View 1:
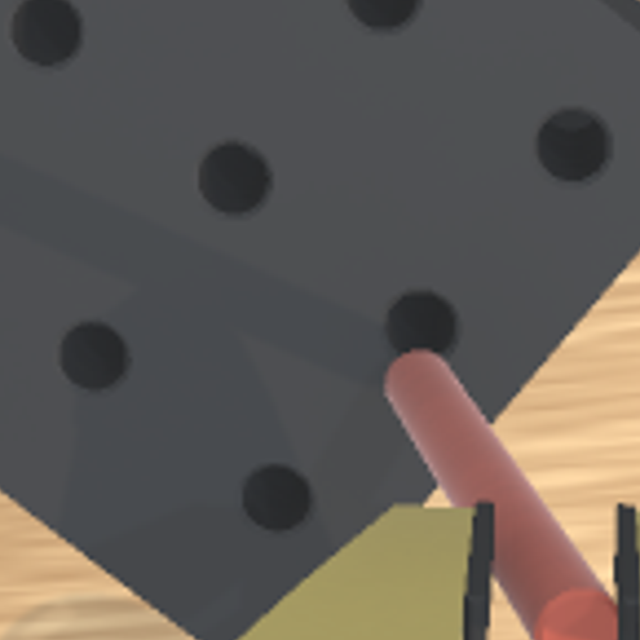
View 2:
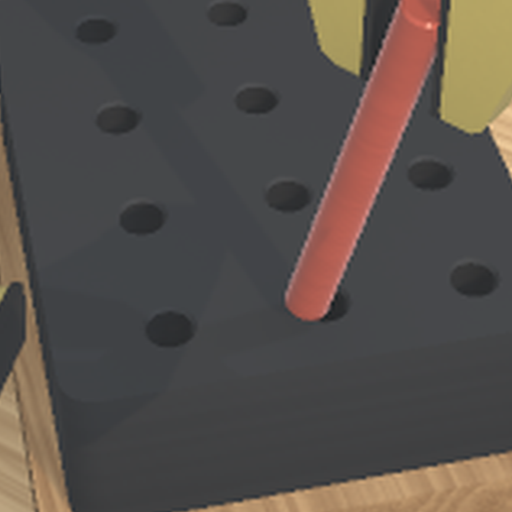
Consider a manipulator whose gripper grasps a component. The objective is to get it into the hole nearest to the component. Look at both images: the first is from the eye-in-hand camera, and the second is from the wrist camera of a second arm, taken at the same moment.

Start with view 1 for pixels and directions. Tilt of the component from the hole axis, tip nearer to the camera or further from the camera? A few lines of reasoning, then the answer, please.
Tip at (417, 381)
30 mm back along its center line: (504, 515)
If it were straight, that would be at (387, 522)
The difference has a component of 27.1 px nearer to the camera
At about 15.21 px/mm, that's 27.1 / 15.21 = 1.8 mm
Its rear end leans asin(1.8 / 30) = 3° that way, so its tip points further from the camera
=> Further

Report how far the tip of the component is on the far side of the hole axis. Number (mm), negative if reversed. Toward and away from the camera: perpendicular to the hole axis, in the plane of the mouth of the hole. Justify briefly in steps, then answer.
View 1: tip at (417, 381), hole at (419, 328)
View 2: tip at (306, 302), hole at (323, 301)
Let g be the gap along the axis, d the offset away from view 1's camera, and s the offset to the right in view 1
s ≈ 0.7 mm
In view 1 it looks 3.9 mm out along the axis: 0.27 g + 0.96 d - 0.01 s = 3.9
In view 2 it looks -0.2 mm out along the axis: 0.67 g - 0.5 d - 0.54 s = -0.2
Solving: g = 2.7 mm, d = 3.3 mm
=> +3.3

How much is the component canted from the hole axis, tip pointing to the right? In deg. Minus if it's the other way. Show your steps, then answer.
Tip at (417, 381)
30 mm back along its center line: (504, 515)
If it were straight, that would be at (387, 522)
The difference has a component of 112.8 px to the right
At about 16.23 px/mm, that's 112.8 / 16.23 = 7.0 mm
Its rear end leans asin(7.0 / 30) = 13° that way, so its tip points to the left
=> -13

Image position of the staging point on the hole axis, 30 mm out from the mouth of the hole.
(390, 457)

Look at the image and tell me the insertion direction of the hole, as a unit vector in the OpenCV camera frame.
[0.02, -0.25, 0.97]

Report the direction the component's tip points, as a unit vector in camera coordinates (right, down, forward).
[-0.22, -0.24, 0.95]

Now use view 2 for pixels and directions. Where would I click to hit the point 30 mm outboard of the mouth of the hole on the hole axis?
(334, 104)

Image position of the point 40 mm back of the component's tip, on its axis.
(399, 73)

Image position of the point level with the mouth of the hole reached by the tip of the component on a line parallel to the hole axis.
(305, 318)

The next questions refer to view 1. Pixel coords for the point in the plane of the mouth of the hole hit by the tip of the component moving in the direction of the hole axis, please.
(419, 371)

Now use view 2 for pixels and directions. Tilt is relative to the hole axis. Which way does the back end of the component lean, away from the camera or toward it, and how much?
Toward the camera, 8 degrees.

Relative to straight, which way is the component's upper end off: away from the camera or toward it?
Its upper end is off toward the camera.
